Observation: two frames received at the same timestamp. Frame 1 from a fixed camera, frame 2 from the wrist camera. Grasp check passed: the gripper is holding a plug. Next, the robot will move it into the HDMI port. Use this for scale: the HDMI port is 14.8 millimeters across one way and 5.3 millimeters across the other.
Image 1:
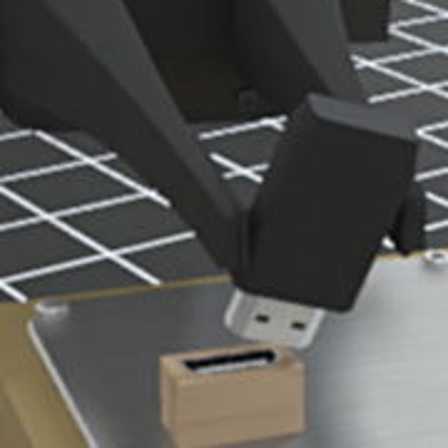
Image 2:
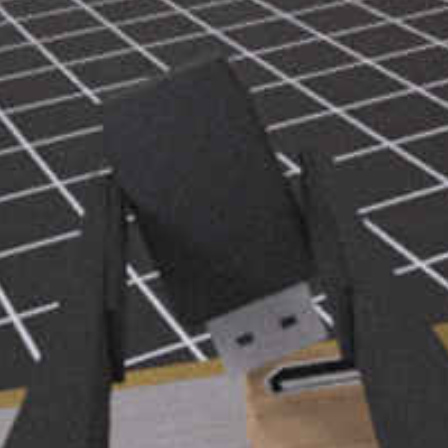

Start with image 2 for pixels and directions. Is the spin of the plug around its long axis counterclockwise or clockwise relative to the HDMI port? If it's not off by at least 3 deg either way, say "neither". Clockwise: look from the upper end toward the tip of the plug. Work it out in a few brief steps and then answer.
Across its tip, its midline runs from x=229, y=373 to x=326, y=333
Matched to the HDMI port, that would run from x=229, y=375 to x=325, y=331
So it's rolled about 5° clockwise
Final answer: Clockwise
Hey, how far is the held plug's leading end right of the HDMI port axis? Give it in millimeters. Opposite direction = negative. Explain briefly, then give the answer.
Tip at x=278, y=353, HDMI port at x=322, y=373
Gap along the axis ≈ 3.9 mm
Pushed straight in, it lands at x=279, y=378
Its miss has a component of 43.4 px left
Scale that way ≈ 7.44 px/mm
Offset = 43.4 / 7.44 = 5.8 mm
Final answer: -5.8
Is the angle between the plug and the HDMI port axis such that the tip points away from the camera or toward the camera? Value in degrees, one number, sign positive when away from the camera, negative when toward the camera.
-11
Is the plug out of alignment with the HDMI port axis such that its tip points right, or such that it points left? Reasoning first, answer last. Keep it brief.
Tip at x=278, y=353
30 mm back along its center line: x=191, y=149
If it were straight, that would be at x=264, y=147
The difference has a component of 75.8 px left
At about 7.74 px/mm, that's 75.8 / 7.74 = 9.8 mm
Its upper end leans asin(9.8 / 30) = 19° that way, so its tip points right
Final answer: Right
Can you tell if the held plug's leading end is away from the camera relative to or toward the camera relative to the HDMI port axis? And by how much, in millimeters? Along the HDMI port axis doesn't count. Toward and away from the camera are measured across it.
0.7 mm toward
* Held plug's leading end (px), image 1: x=267, y=335
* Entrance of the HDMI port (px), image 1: x=231, y=361
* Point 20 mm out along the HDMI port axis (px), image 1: x=230, y=243
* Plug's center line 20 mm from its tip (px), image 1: x=314, y=231
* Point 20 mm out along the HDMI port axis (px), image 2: x=315, y=240
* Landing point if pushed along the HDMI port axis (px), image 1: x=267, y=357
